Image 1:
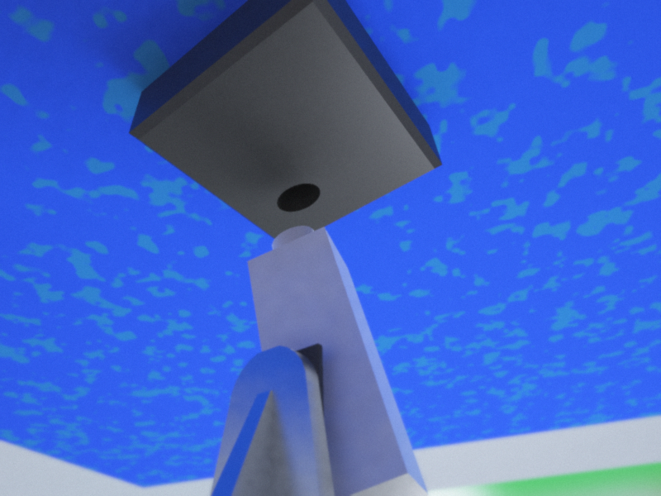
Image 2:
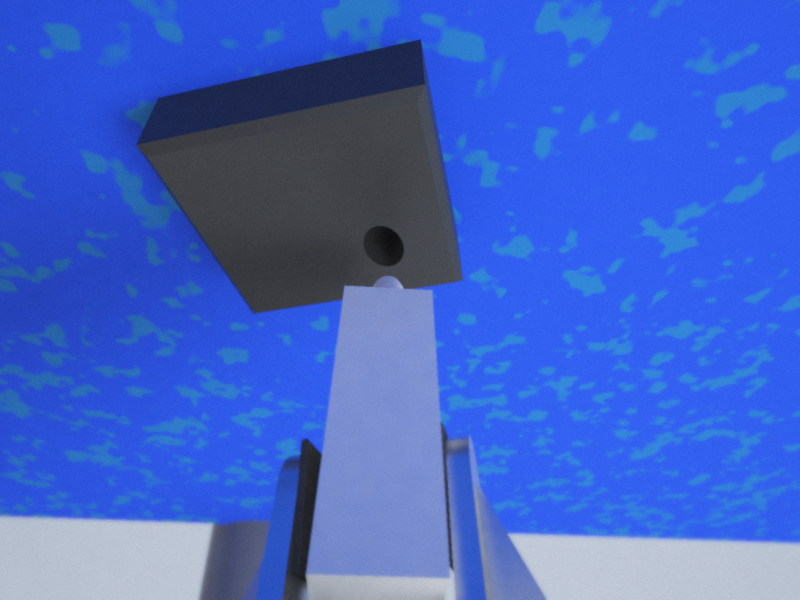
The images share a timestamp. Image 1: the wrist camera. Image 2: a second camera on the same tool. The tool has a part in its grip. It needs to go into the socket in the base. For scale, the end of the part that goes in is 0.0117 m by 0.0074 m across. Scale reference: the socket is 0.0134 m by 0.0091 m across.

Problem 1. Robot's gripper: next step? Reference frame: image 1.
Tilt the part's tail end 9.3° to the left and 6.0° further from the camera, pivoting on its tip. Roll it 15.8° anticlockwise, as seen from its tail end. Shift the part 2 mm to the right and 2 mm nearer to the camera. Then slide it straight in.
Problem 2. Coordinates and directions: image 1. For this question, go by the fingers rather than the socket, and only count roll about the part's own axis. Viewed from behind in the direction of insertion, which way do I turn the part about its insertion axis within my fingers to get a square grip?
Anticlockwise
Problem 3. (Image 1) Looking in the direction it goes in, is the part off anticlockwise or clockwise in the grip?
clockwise
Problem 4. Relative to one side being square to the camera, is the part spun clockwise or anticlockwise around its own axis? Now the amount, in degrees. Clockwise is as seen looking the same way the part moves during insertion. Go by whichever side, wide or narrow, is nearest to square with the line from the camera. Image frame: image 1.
Anticlockwise, 13.6°
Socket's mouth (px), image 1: (298, 198)
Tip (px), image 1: (292, 238)
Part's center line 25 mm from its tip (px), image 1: (313, 314)
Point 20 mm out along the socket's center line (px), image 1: (300, 256)
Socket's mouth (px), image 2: (383, 246)
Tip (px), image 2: (387, 295)
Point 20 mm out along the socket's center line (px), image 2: (383, 315)
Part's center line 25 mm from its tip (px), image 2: (384, 381)
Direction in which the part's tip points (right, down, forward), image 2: [0.00, -0.64, 0.77]
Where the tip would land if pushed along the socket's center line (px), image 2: (387, 254)
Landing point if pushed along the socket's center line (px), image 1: (291, 202)
